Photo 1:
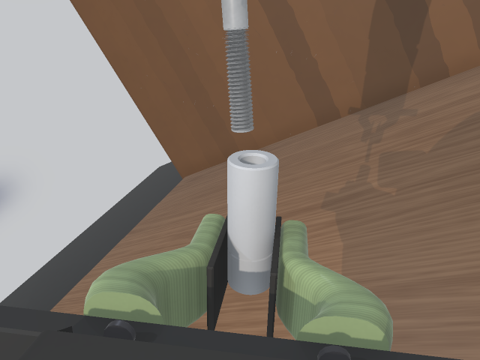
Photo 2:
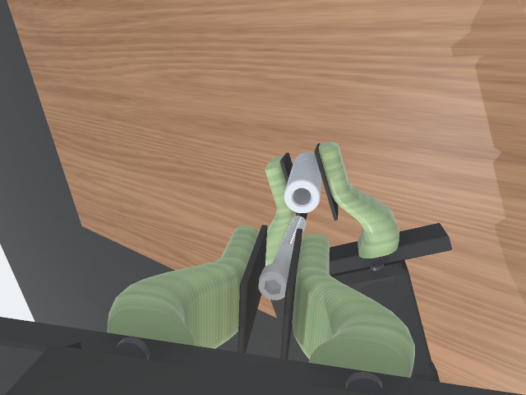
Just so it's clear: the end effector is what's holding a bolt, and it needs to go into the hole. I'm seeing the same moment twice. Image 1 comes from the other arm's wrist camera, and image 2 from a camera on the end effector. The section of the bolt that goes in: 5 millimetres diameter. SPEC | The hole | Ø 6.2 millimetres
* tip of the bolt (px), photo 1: [242, 129]
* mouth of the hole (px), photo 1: [253, 158]
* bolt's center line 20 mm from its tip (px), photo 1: [236, 29]
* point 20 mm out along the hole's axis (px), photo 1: [255, 71]
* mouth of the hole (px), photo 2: [301, 197]
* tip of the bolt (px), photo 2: [298, 222]
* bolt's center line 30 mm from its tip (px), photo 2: [280, 269]
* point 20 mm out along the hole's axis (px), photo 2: [297, 221]
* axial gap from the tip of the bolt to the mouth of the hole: 8.6 mm
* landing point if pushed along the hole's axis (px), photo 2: [300, 212]
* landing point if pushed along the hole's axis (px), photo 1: [242, 166]

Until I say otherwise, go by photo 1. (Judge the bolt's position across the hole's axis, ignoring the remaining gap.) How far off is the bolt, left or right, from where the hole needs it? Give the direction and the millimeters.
2.5 mm left

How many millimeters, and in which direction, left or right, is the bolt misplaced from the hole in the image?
2.5 mm, left

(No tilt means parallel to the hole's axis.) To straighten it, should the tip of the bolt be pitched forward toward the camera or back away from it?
The tip should be pitched back away from the camera.

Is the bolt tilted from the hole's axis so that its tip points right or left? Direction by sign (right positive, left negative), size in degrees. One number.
4

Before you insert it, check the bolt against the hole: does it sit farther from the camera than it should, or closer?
Closer

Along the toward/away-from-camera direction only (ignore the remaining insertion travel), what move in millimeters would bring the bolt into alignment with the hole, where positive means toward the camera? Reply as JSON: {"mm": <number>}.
{"mm": -5.0}
